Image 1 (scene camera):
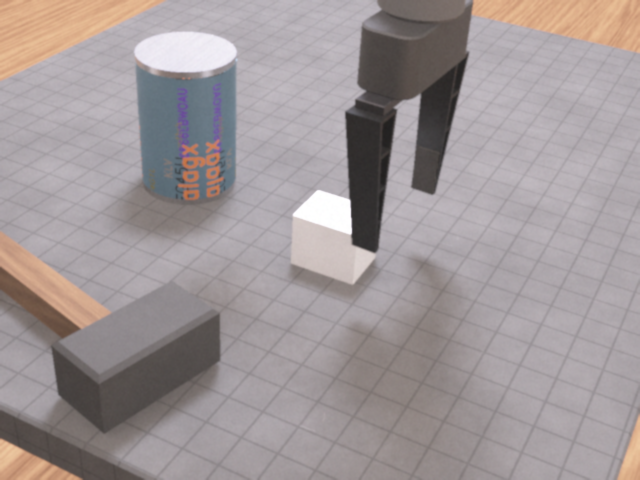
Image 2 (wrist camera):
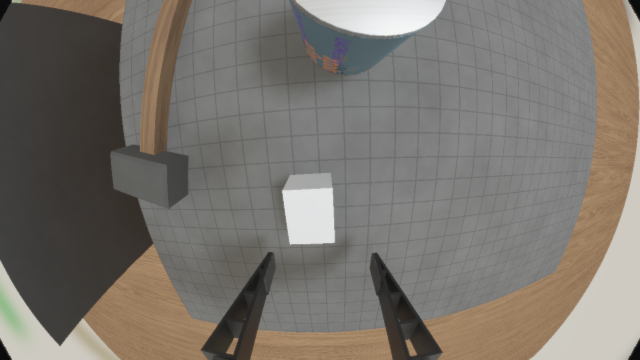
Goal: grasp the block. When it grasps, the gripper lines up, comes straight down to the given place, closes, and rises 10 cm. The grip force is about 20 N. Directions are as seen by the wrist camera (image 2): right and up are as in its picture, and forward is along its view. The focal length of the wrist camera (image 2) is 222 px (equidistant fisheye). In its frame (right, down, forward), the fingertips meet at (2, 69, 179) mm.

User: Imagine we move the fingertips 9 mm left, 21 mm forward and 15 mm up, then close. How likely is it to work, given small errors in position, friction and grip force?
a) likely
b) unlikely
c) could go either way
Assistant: c

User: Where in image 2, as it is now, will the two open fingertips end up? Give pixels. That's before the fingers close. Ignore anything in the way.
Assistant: (269, 237) and (356, 238)
